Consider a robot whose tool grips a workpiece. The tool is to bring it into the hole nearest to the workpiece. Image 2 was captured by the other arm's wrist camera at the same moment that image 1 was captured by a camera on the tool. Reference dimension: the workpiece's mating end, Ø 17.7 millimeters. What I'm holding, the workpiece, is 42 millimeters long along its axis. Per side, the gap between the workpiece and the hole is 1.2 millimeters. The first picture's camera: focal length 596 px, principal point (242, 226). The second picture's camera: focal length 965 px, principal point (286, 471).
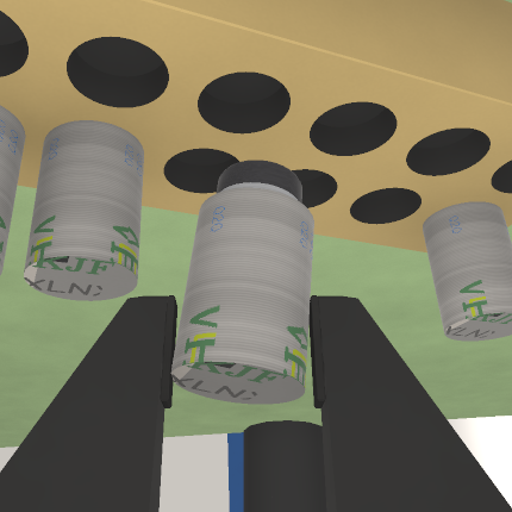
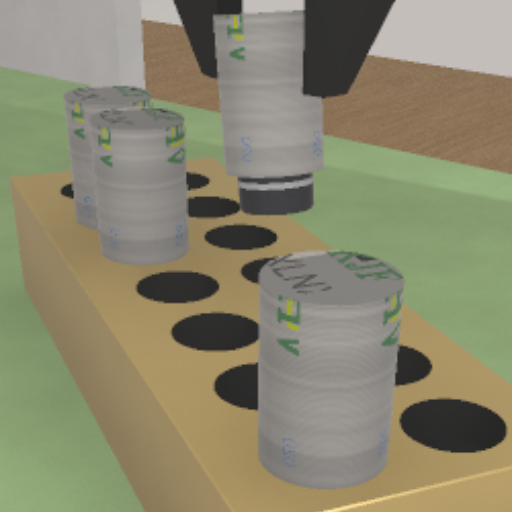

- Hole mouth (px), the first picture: (244, 104)
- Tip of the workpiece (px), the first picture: (260, 184)
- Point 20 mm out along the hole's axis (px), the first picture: (248, 182)
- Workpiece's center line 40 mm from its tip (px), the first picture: (239, 371)
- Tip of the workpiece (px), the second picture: (277, 208)
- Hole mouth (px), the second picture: (280, 271)
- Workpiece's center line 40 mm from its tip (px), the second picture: (266, 24)
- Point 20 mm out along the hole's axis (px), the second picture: (282, 193)
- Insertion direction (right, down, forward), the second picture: [-0.02, 0.84, 0.55]
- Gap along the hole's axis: 17.9 mm
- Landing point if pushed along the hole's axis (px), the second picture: (275, 279)
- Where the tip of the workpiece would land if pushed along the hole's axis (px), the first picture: (256, 117)
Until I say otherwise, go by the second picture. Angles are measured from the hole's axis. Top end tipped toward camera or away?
away
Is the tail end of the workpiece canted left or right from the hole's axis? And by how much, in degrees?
Left, 4 degrees
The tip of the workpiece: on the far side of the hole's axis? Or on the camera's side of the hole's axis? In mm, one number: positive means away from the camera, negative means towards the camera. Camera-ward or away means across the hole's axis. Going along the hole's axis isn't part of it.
-5.0
